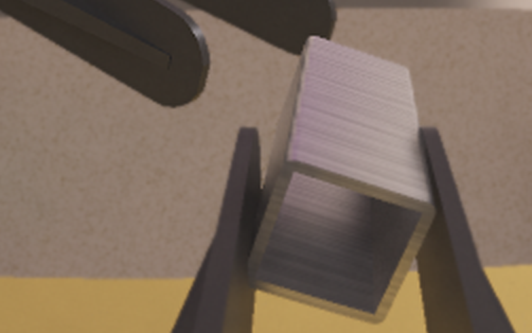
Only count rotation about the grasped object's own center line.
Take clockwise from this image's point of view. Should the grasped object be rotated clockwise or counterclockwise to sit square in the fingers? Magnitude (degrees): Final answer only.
19° counterclockwise
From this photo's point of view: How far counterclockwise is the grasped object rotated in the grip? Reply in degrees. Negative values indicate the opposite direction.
-19
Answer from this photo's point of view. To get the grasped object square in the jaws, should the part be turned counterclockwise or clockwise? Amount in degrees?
19° counterclockwise
